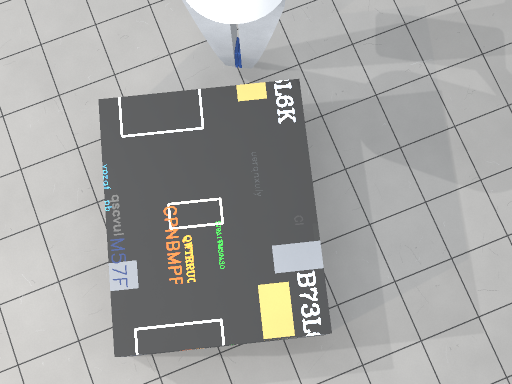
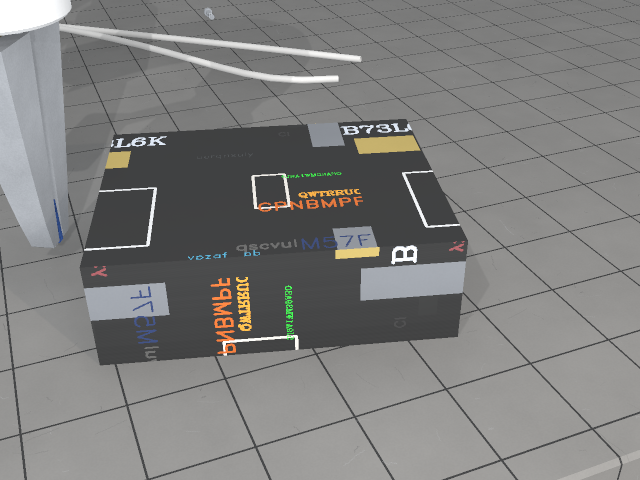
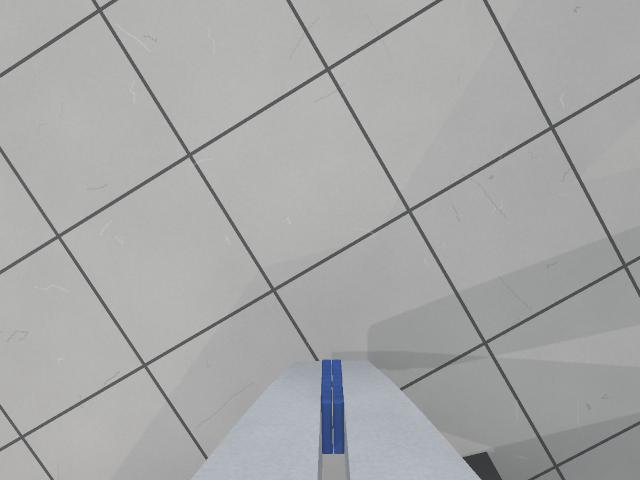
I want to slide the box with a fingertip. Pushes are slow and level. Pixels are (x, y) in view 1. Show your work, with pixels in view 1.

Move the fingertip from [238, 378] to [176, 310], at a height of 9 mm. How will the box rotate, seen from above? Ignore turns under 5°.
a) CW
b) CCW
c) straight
Center of mass: [213, 219]
Looking along the push, its line passes 57 mm left of the center of mass.
Pushing on the left turns it clockwise.
Answer: a
